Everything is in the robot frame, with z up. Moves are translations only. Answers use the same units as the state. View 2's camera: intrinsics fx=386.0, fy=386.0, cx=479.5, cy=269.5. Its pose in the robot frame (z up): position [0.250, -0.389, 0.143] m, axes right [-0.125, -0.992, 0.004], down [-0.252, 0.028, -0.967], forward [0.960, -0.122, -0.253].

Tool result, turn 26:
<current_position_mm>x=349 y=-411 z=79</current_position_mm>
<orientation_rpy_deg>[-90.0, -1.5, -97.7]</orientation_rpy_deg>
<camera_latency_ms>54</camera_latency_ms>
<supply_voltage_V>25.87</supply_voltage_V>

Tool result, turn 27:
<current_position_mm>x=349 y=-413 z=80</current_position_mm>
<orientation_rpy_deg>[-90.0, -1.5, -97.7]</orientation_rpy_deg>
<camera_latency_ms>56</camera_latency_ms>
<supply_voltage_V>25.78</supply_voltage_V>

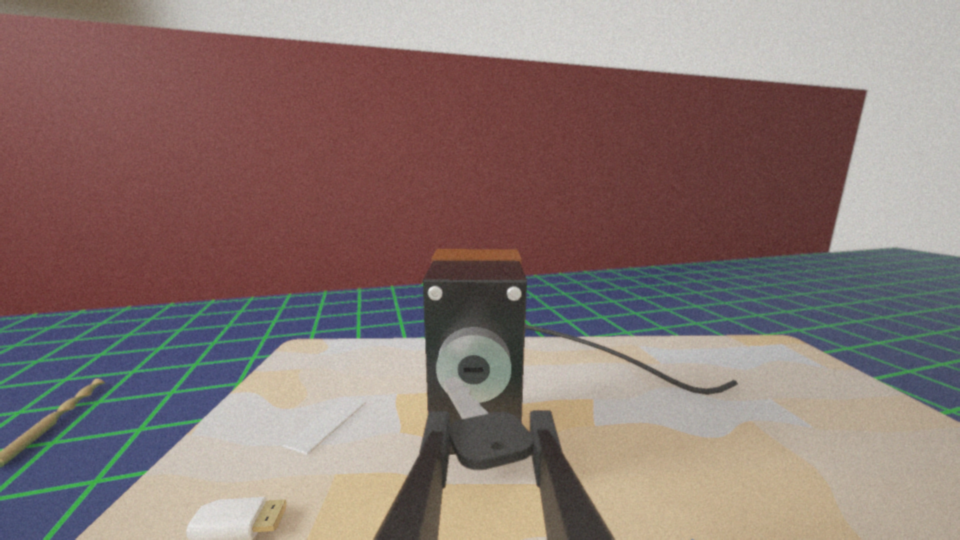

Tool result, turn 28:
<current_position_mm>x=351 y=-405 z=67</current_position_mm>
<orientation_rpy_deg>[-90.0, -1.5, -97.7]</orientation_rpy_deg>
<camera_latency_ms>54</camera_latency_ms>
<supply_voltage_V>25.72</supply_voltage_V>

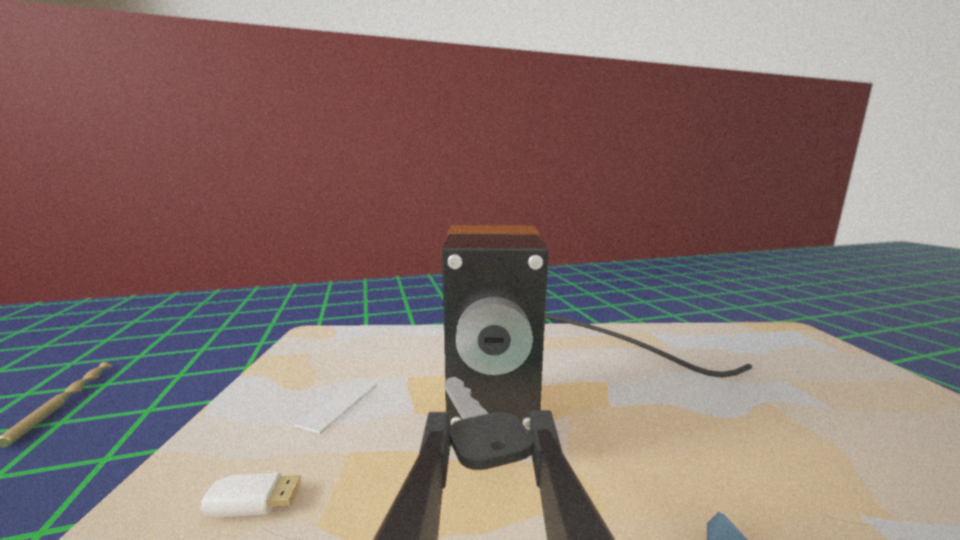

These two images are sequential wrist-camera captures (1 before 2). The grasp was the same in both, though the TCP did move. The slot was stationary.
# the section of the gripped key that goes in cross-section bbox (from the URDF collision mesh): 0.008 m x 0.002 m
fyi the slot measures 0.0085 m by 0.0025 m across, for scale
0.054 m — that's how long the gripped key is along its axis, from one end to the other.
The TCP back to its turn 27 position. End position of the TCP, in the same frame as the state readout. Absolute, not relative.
x=349 y=-413 z=80
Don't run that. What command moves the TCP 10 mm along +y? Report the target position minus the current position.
x=0 y=10 z=0
